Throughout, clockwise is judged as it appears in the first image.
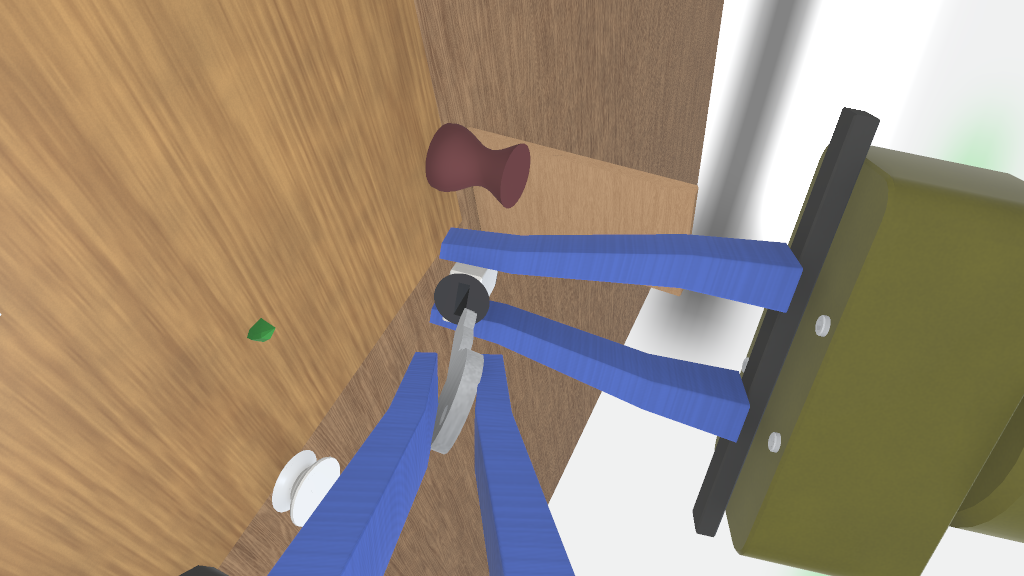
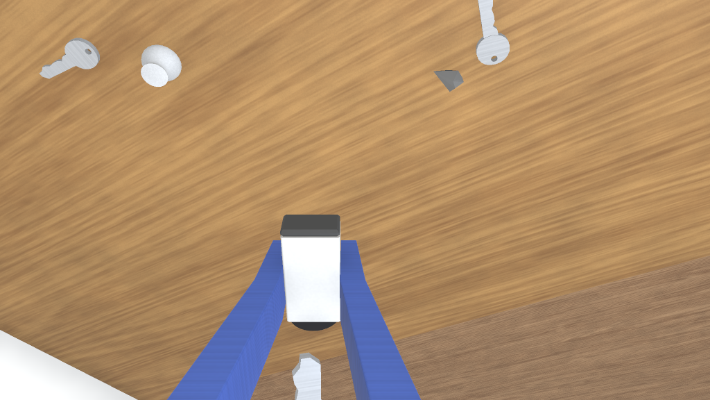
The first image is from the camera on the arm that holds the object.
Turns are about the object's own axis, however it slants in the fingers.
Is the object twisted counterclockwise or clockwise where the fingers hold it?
Clockwise
